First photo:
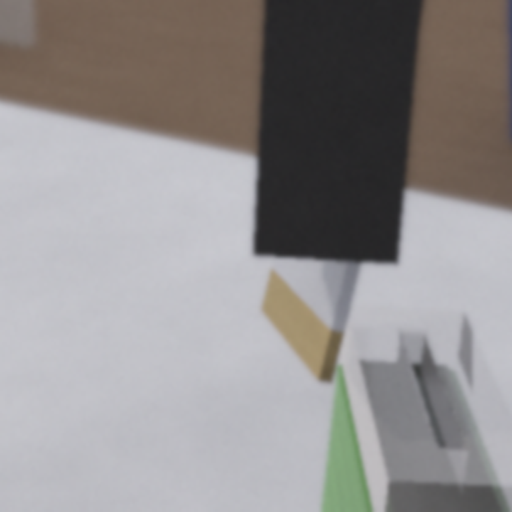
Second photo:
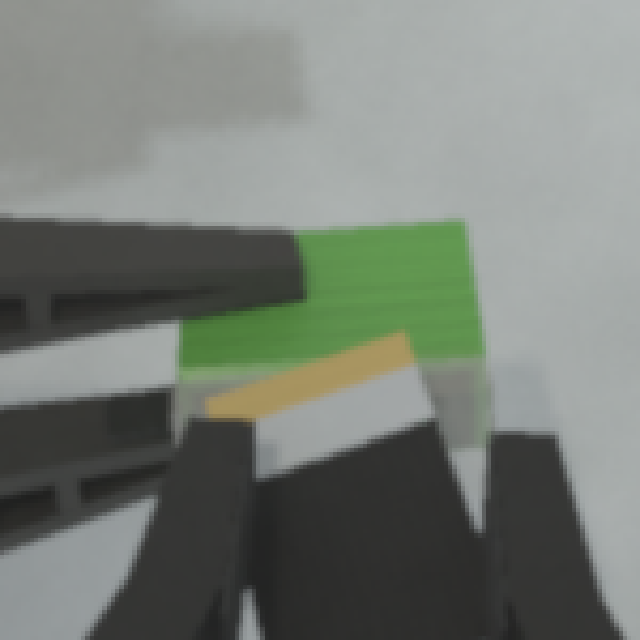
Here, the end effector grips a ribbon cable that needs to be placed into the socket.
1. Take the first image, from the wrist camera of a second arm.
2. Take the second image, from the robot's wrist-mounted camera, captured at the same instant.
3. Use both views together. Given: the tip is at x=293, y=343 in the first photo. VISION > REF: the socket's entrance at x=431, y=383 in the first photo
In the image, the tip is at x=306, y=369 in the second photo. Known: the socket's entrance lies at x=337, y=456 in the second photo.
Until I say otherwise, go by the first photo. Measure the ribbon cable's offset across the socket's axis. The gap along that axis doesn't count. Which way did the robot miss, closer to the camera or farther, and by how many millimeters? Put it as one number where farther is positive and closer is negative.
-4.2 mm
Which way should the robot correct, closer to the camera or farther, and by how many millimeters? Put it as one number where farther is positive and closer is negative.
+4.2 mm
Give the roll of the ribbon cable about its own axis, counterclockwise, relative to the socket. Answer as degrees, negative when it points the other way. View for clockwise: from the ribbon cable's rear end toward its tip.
10
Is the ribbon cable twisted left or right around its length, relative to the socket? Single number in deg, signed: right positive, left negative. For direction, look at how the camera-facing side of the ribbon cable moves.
10
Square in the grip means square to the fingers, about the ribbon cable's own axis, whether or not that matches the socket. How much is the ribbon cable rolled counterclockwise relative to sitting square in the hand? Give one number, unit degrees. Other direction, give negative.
14
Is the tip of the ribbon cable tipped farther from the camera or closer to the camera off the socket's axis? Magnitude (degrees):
13 degrees closer
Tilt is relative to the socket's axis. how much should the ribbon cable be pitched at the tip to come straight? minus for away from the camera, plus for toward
-13°
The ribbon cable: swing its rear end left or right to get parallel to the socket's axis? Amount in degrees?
7 degrees left
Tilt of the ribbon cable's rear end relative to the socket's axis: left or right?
right
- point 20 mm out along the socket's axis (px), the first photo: x=459, y=162
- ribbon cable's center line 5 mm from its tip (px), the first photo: x=307, y=284
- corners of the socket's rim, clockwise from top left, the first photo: x=400, y=329, x=425, y=330, x=468, y=447, x=439, y=446
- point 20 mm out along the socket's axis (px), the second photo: x=342, y=619
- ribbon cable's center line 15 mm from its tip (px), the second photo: x=346, y=505
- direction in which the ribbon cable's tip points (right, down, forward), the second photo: [-0.26, -0.53, 0.81]
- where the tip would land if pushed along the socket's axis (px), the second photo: x=306, y=343
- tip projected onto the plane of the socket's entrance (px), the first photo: x=288, y=386
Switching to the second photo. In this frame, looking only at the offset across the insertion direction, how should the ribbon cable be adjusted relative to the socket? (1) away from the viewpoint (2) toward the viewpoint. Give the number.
1
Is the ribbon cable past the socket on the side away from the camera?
No
